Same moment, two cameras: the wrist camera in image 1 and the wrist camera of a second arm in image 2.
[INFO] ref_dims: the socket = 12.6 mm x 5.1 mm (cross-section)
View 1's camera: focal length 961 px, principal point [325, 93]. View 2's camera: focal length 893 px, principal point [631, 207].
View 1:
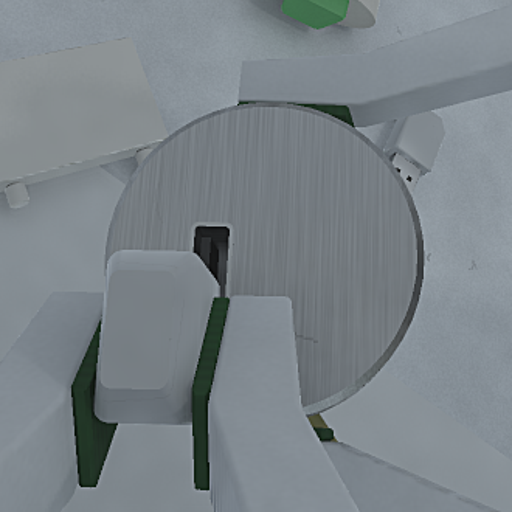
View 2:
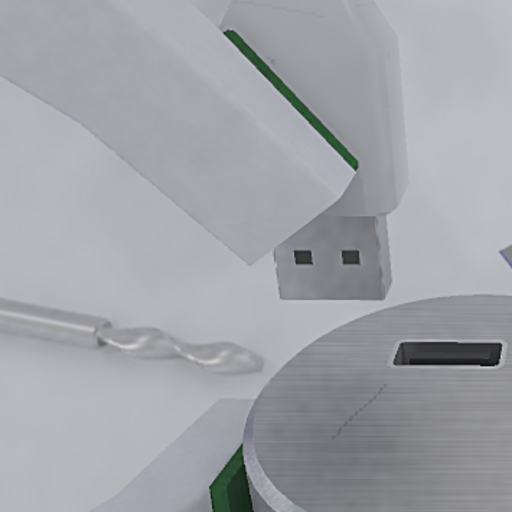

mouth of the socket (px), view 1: [209, 269]
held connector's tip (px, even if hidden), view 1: [188, 356]
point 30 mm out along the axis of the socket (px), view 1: [178, 227]
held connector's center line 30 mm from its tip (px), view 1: [148, 334]
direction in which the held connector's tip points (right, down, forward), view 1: [0.00, 0.33, 0.94]
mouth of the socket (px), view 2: [448, 354]
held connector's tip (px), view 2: [337, 291]
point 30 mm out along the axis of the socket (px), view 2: [433, 118]
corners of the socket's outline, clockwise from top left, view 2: [400, 342], [503, 342], [498, 366], [391, 365]
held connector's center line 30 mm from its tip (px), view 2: [307, 39]
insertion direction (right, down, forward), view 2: [-0.03, 0.91, 0.41]
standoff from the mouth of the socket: 8.0 mm
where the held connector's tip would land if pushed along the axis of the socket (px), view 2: [344, 349]
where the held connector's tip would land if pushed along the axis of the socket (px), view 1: [196, 360]
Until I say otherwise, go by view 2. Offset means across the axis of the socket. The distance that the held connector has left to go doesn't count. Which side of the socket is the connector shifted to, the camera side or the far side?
The far side, 4.0 mm.
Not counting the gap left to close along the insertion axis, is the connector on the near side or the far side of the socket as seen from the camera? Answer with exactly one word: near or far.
far
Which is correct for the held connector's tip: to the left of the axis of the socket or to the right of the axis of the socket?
left
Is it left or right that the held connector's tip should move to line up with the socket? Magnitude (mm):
right, 12.1 mm
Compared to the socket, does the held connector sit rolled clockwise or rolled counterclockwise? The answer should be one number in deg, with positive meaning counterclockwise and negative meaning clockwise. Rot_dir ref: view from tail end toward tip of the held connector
0
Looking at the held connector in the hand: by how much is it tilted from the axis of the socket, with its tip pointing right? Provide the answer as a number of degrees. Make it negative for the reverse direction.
0
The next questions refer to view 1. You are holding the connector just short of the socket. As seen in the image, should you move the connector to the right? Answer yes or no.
Yes
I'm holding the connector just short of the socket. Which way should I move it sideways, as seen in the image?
Right.
